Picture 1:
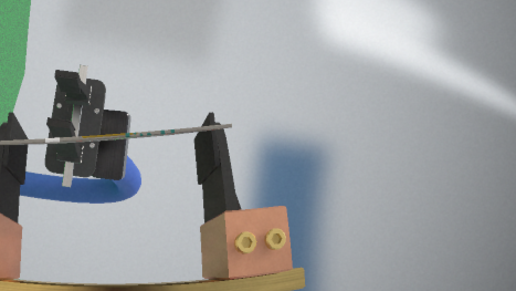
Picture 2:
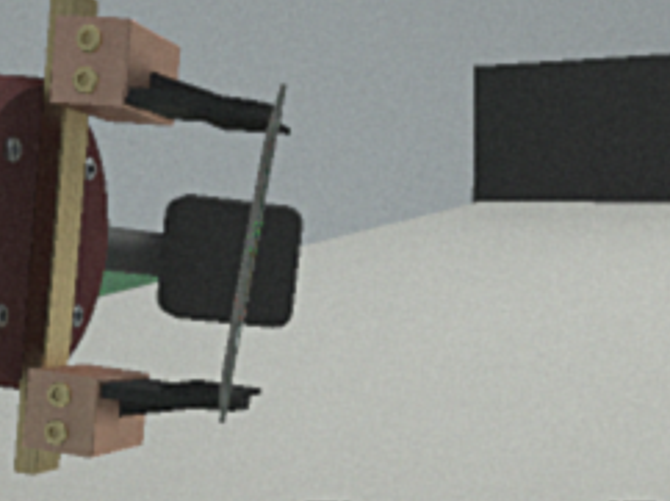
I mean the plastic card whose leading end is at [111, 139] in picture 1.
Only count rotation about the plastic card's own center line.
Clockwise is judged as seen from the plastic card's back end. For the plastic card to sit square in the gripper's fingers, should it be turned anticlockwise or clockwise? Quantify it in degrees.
Clockwise, 4 deg
